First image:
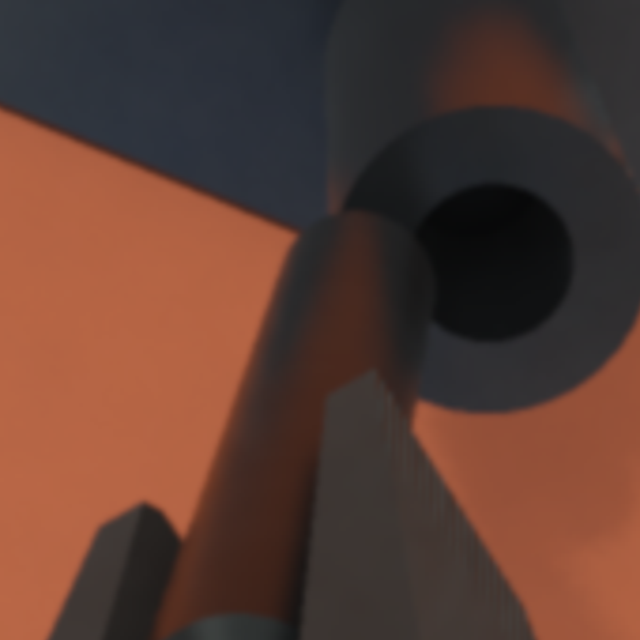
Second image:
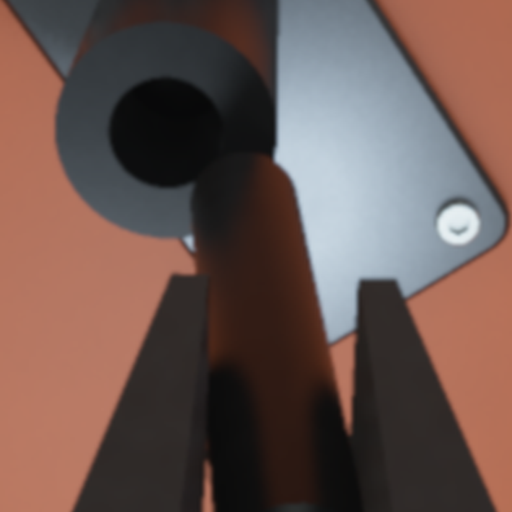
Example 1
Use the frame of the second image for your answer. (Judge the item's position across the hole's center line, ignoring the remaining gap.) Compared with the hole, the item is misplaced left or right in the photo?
Right
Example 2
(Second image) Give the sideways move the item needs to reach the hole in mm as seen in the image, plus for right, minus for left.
-6.9 mm
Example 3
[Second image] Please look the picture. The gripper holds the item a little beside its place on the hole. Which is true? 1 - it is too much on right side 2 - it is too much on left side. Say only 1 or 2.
1
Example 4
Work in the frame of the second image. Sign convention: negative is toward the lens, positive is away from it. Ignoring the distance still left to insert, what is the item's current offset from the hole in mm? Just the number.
3.3
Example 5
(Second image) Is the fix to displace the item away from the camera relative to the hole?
No
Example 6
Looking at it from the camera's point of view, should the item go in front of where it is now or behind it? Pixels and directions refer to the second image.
front
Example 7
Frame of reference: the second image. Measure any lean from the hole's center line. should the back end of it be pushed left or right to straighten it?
left
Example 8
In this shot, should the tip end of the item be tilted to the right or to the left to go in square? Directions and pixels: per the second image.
It should be tilted to the right.
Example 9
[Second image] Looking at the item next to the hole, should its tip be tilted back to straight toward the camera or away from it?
Its tip should be tilted back away from the camera.
